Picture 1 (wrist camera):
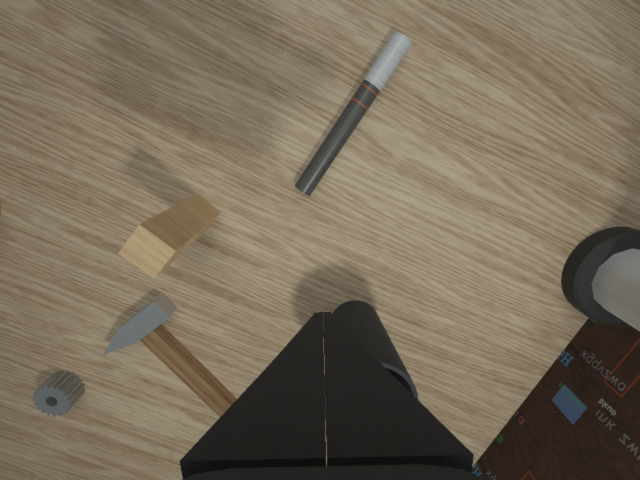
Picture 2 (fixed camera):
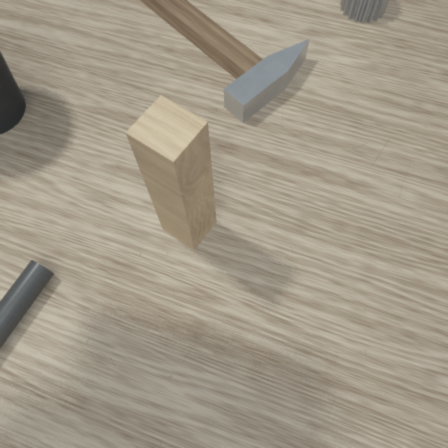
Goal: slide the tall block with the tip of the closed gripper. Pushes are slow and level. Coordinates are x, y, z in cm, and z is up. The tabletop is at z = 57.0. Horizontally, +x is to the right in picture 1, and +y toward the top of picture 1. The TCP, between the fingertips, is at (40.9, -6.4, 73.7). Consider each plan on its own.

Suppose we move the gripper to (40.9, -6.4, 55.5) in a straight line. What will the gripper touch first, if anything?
The table

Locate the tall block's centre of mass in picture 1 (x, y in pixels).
(178, 229)

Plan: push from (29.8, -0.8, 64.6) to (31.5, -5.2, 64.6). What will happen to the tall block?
It starts to tip over.

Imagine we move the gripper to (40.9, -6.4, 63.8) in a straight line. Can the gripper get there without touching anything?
Yes.
